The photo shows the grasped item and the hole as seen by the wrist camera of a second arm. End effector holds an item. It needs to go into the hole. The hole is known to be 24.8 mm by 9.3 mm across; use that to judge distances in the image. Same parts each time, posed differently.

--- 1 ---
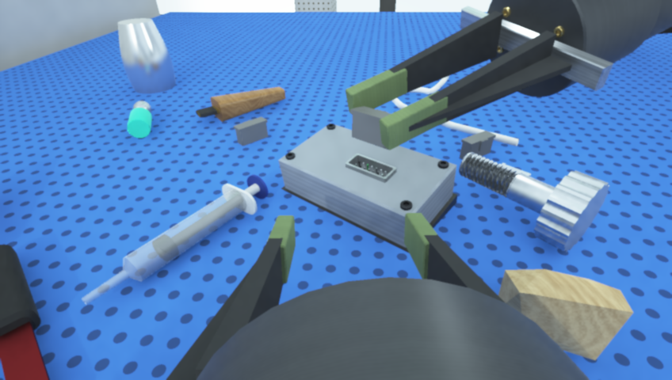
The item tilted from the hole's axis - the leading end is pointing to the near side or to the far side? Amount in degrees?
near side, 11 degrees
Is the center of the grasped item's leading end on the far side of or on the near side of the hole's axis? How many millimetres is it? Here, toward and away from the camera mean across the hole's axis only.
near side, 3.9 mm
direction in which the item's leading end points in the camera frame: [-0.01, 0.86, 0.51]
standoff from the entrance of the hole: 18.6 mm

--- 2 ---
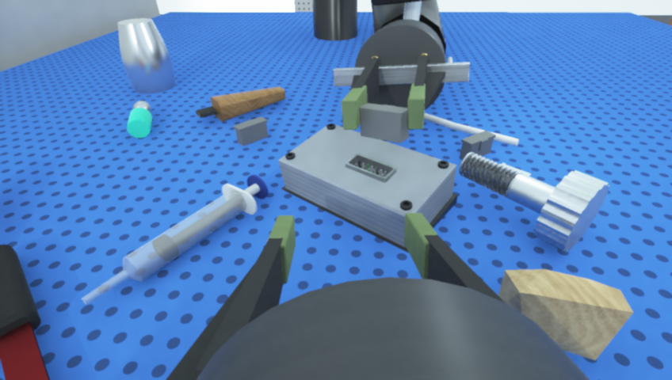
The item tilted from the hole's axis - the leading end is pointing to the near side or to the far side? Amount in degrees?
near side, 13 degrees
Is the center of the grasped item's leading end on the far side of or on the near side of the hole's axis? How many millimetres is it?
near side, 5.9 mm
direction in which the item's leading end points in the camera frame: [0.08, 0.88, 0.46]
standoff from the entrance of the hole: 21.9 mm

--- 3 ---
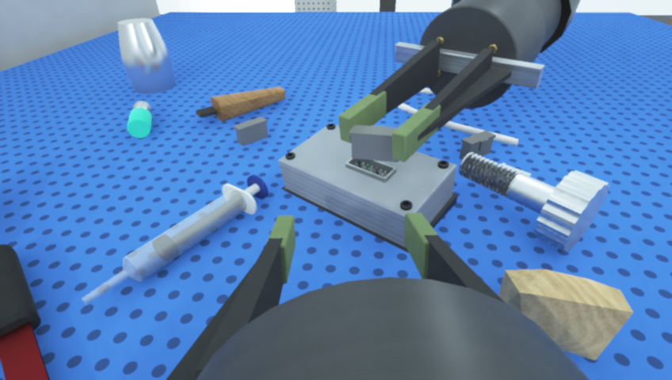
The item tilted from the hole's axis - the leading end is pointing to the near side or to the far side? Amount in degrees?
near side, 5 degrees
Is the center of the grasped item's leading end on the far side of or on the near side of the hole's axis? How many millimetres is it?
near side, 9.3 mm
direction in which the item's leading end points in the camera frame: [0.05, 0.80, 0.59]
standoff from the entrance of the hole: 12.6 mm

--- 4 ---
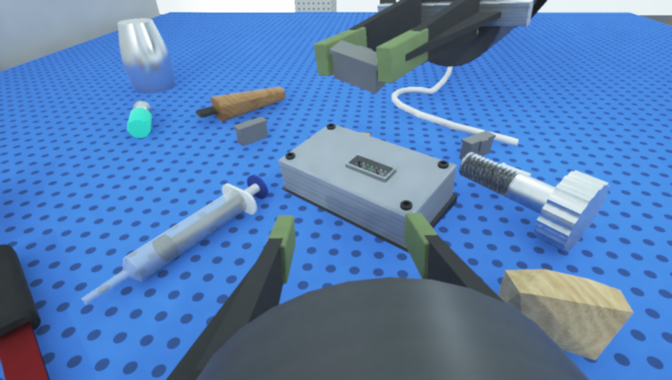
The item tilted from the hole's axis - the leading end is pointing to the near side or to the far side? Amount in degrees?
far side, 11 degrees
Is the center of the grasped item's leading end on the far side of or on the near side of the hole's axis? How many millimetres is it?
far side, 1.3 mm
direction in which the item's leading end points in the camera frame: [0.05, 0.61, 0.79]
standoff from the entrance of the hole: 48.9 mm

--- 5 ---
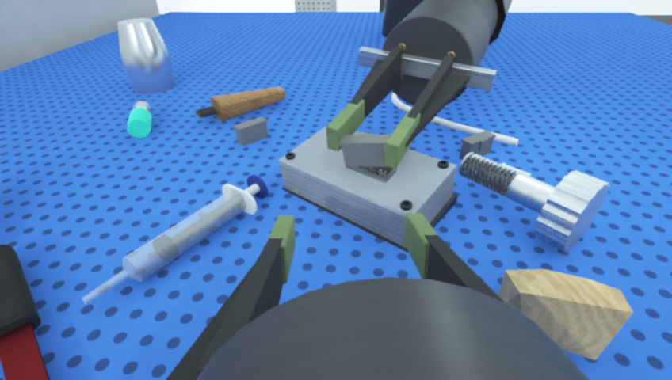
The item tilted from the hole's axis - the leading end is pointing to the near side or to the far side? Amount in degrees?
near side, 4 degrees
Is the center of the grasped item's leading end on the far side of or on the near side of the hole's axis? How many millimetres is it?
near side, 1.6 mm
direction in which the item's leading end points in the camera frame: [0.18, 0.78, 0.59]
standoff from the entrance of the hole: 3.4 mm

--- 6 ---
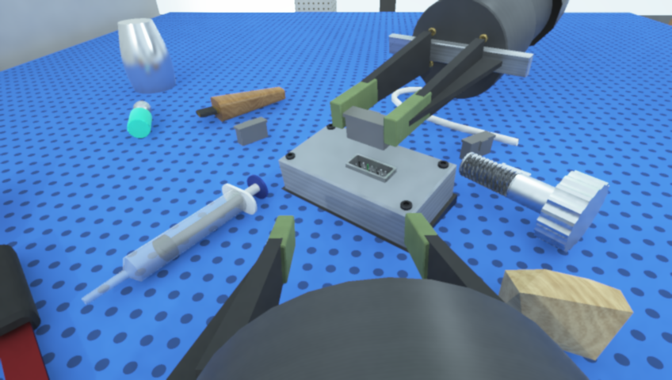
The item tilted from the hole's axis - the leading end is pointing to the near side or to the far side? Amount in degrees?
0 degrees
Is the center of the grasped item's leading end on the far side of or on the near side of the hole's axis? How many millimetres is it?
0.0 mm
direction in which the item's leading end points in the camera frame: [0.10, 0.75, 0.66]
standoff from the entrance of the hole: 16.5 mm

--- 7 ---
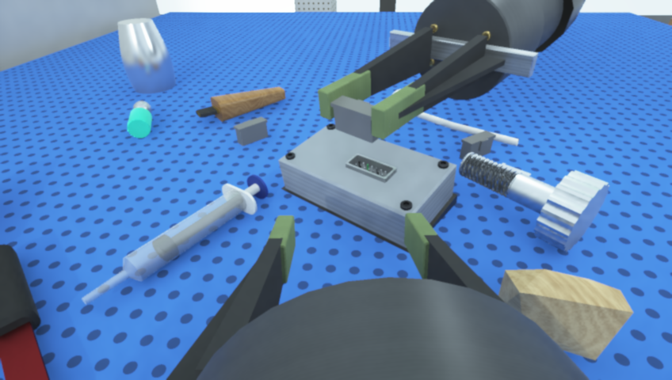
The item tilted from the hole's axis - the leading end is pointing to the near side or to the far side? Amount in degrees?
0 degrees
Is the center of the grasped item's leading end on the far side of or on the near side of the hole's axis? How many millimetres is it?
near side, 6.1 mm
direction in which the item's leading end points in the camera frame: [0.10, 0.75, 0.66]
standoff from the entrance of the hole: 25.7 mm

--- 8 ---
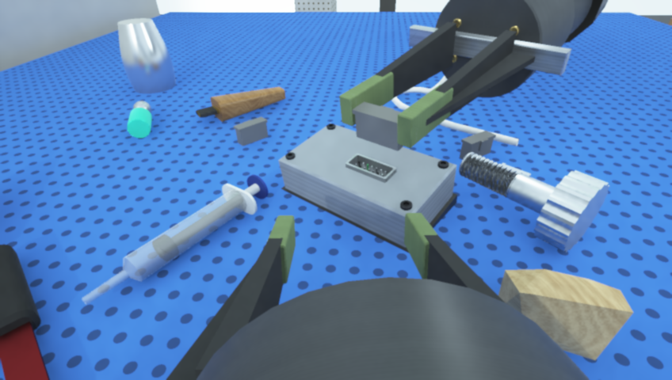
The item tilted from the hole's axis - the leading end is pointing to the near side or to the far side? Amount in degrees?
0 degrees
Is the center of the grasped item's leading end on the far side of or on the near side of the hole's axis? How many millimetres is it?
near side, 14.8 mm
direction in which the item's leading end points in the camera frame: [0.10, 0.75, 0.66]
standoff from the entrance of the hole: 26.1 mm
